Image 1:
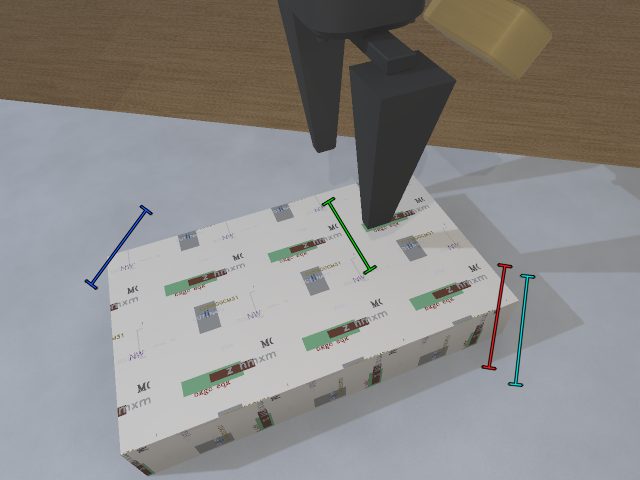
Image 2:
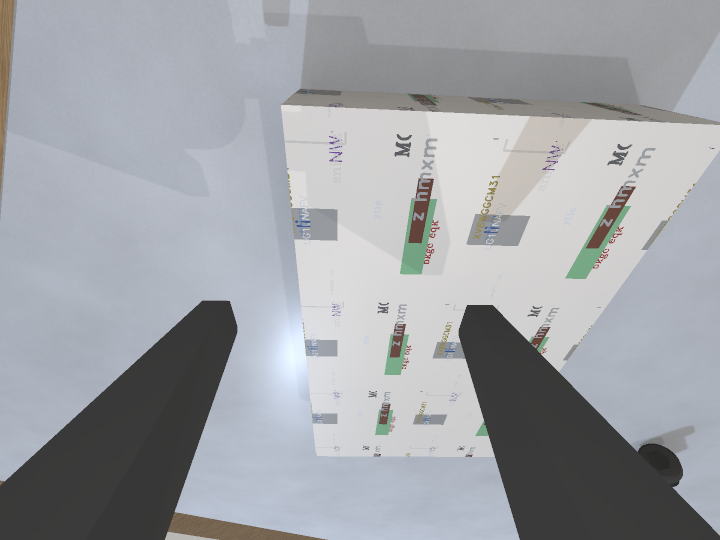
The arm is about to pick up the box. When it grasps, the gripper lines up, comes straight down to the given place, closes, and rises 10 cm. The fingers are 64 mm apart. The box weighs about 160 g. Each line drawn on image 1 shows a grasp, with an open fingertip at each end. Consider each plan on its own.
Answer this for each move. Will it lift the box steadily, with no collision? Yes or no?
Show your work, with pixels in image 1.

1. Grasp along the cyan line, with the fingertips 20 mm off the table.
Open fingertips: (515, 384) and (527, 276)
Way in: clear.
The fingers overlap it by 9 mm from their tips.
They meet a corner or a slope.
That's too steep for friction to hold.
Answer: No

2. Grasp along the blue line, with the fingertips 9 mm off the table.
Open fingertips: (91, 284) and (146, 210)
Way in: clear.
Between the pads: nothing. They close 10 mm to the side of it.
Answer: No
